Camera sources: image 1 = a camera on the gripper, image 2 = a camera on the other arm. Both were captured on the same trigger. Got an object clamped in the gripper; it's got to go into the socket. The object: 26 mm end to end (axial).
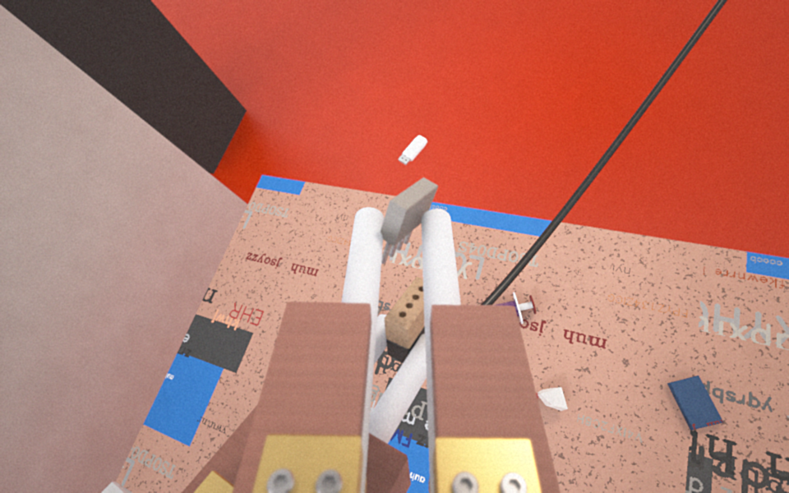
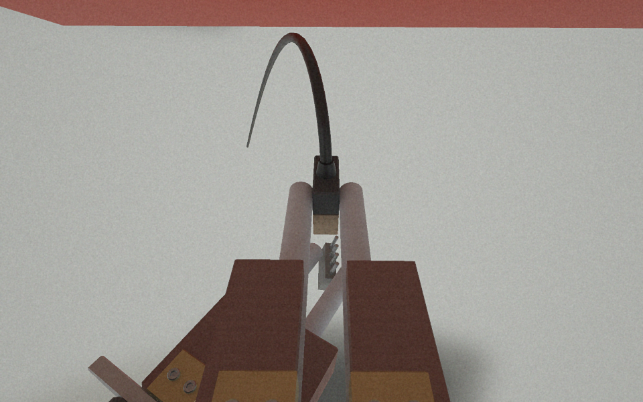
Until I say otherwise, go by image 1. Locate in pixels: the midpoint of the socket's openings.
[412, 300]
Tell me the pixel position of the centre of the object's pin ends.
[394, 251]
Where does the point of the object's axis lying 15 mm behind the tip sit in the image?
[406, 219]
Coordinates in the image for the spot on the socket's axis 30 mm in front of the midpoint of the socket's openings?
[410, 241]
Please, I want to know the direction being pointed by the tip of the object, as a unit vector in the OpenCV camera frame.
[-0.27, 0.73, 0.63]
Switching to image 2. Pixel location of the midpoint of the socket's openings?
[325, 214]
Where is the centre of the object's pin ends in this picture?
[337, 249]
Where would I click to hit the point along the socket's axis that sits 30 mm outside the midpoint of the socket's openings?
[325, 254]
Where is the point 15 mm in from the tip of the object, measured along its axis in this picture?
[328, 263]
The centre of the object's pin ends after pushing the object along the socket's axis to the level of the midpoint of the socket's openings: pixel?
[338, 216]
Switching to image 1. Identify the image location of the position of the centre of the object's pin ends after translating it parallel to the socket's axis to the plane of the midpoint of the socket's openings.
[397, 297]
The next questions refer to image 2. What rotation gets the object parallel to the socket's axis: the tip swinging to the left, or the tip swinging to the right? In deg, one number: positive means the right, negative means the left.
-15
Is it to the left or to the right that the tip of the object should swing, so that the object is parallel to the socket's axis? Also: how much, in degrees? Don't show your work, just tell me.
15° left
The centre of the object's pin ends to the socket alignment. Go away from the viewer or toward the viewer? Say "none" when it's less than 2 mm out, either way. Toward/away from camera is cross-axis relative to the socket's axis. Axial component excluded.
none
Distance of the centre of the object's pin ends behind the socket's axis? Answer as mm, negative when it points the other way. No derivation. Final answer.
-1
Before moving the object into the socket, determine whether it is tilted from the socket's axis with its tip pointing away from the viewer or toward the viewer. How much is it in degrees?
8° toward
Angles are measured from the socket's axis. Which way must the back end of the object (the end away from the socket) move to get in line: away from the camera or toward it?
Toward it
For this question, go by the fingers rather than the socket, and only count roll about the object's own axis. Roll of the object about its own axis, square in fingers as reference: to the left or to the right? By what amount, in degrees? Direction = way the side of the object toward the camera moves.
31° right
